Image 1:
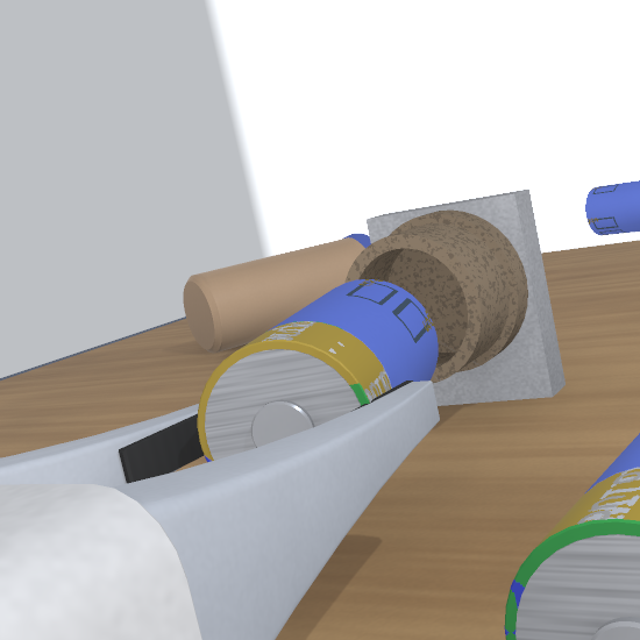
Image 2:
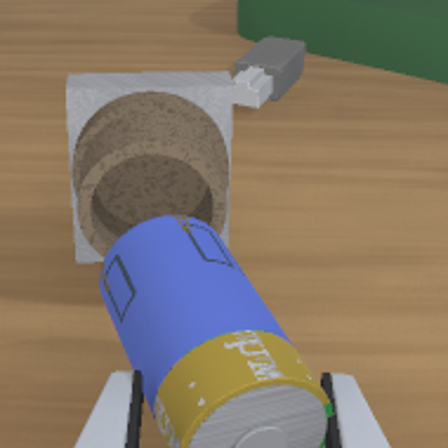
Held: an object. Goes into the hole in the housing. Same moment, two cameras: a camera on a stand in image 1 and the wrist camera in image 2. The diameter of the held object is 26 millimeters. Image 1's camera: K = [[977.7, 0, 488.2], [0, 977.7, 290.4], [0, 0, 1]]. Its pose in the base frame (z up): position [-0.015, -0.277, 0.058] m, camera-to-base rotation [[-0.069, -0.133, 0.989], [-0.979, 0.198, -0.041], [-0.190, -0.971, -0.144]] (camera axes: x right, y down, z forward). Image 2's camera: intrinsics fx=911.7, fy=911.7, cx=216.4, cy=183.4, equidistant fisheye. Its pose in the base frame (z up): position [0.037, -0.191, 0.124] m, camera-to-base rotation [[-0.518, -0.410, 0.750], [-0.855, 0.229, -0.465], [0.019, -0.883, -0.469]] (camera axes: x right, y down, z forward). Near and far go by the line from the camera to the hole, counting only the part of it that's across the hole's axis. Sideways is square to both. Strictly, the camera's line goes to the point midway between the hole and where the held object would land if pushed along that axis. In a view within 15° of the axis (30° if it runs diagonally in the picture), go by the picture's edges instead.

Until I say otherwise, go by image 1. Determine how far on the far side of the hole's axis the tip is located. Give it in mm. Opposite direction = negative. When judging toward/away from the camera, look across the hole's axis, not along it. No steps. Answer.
-0.9

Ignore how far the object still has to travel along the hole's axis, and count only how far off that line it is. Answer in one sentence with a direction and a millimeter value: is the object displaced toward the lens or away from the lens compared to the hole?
It is displaced 0.9 mm toward the lens.

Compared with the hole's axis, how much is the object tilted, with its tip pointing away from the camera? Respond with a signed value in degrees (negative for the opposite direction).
14

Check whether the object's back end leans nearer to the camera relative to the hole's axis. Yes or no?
Yes

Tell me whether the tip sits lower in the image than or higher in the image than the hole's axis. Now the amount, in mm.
Lower, 2.7 mm
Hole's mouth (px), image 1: [409, 310]
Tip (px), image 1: [371, 346]
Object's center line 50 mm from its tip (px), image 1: [284, 430]
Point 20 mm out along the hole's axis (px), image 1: [362, 334]
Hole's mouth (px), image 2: [152, 209]
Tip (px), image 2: [163, 272]
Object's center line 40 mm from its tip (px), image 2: [235, 403]
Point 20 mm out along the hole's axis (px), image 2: [154, 260]
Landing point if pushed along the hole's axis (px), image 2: [160, 218]
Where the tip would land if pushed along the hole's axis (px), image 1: [419, 320]

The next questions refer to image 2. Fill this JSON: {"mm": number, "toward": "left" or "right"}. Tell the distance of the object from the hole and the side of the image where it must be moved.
{"mm": 1.7, "toward": "left"}

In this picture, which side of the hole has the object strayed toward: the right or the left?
It has strayed toward the right.
